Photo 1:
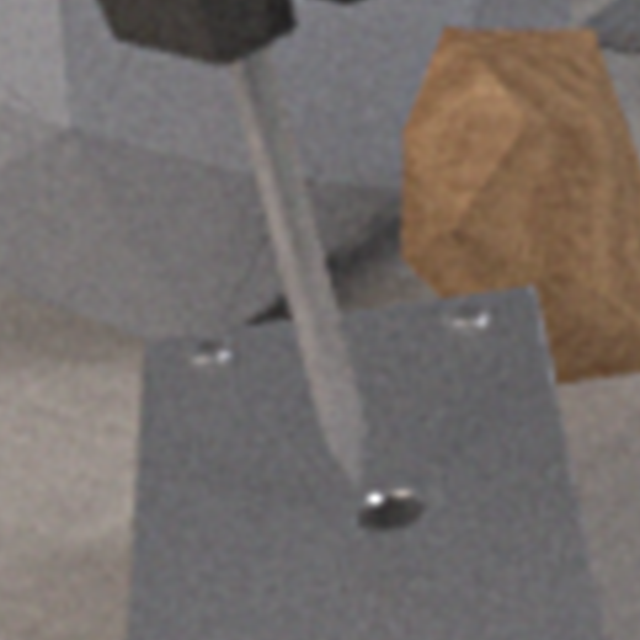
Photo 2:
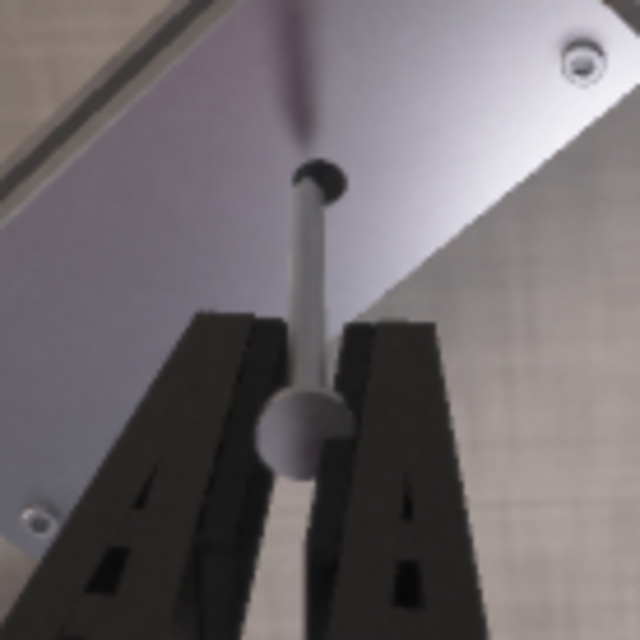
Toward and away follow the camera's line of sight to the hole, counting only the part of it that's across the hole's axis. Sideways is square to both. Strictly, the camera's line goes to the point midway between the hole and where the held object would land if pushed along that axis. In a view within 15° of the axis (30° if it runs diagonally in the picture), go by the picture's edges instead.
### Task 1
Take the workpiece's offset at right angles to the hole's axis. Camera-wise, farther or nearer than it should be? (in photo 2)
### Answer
Nearer
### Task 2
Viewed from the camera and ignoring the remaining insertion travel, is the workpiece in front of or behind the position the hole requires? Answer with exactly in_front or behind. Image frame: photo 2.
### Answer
in_front
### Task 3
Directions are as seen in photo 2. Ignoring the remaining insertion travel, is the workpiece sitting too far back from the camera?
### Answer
No.
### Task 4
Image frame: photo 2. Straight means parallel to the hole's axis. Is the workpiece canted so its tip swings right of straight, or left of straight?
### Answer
Left
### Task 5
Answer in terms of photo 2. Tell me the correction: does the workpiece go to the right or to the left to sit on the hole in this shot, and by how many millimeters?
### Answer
To the right, 1.3 millimeters
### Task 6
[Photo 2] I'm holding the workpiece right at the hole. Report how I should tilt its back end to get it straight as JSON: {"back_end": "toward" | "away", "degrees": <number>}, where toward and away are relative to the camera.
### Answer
{"back_end": "away", "degrees": 11.7}
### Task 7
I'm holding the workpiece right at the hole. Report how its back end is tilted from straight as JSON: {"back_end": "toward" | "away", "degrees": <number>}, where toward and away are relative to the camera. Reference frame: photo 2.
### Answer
{"back_end": "toward", "degrees": 11.7}
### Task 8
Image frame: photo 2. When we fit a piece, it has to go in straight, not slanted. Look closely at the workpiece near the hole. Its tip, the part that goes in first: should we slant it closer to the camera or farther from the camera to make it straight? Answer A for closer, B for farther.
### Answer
A
